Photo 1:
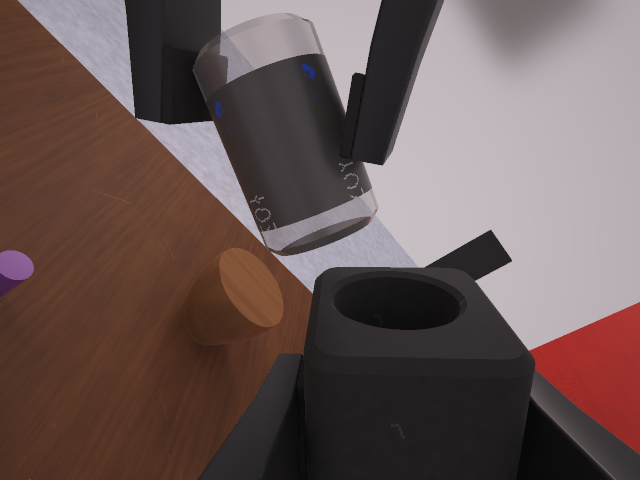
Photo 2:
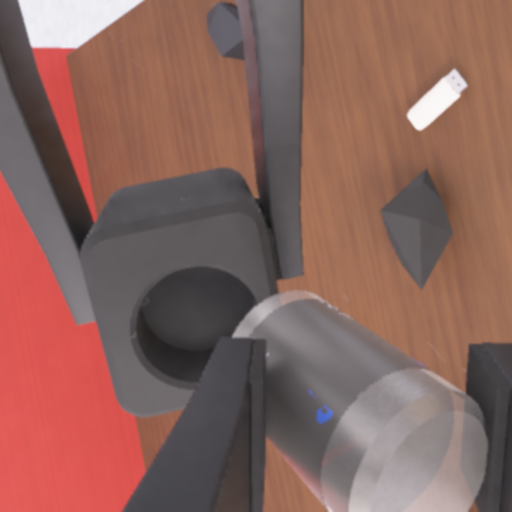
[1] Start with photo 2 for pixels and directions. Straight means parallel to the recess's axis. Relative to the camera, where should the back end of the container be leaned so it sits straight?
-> Toward the camera

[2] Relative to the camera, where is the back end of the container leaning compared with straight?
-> Away from the camera

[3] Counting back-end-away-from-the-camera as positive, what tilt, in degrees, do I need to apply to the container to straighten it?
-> -5 degrees

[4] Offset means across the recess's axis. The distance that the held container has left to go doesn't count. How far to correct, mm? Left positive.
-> 15.7 mm

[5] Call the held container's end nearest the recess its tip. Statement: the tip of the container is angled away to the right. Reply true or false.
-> false

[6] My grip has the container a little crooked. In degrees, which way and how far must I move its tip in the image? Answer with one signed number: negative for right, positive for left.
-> -21°

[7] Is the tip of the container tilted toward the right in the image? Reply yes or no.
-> no
